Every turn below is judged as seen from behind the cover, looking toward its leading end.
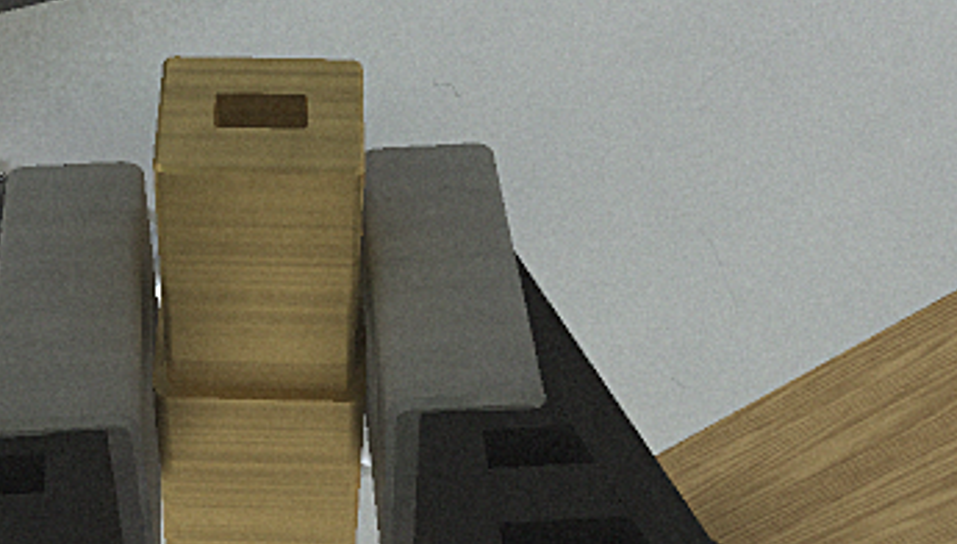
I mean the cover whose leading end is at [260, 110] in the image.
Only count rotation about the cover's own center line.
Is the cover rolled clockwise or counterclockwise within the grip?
counterclockwise
